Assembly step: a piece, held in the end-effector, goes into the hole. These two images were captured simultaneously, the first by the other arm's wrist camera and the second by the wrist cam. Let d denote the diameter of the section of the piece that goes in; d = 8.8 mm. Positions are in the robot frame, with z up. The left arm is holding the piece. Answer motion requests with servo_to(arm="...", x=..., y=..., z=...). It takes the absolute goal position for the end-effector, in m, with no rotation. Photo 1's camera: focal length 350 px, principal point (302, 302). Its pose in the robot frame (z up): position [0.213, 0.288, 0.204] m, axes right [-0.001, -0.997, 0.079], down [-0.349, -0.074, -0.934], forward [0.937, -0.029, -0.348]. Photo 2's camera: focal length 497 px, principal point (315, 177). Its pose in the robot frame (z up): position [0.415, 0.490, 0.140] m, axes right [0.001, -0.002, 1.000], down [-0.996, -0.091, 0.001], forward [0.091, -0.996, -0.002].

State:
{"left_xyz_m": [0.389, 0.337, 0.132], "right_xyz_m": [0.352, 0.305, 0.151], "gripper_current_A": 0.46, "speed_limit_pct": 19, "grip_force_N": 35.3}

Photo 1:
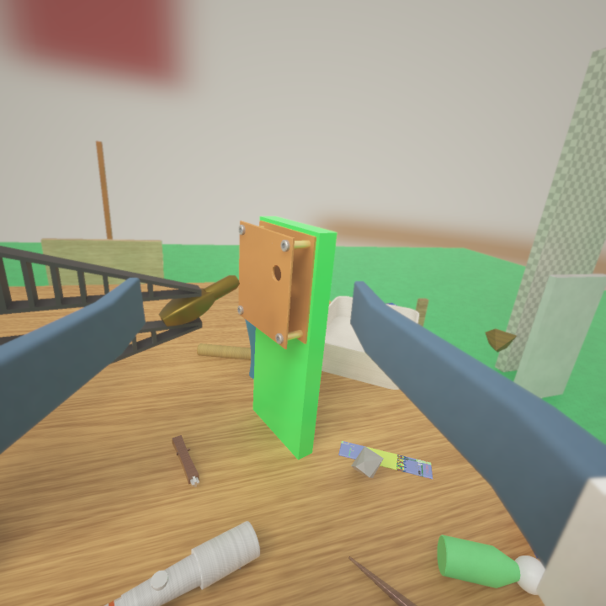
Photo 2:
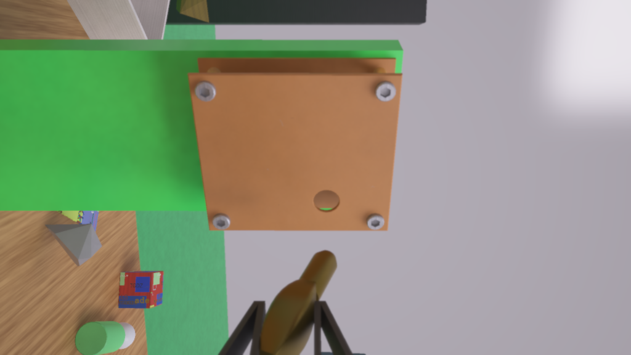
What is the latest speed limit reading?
19%
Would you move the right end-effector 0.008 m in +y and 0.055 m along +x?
servo_to(arm="right", x=0.407, y=0.313, z=0.151)
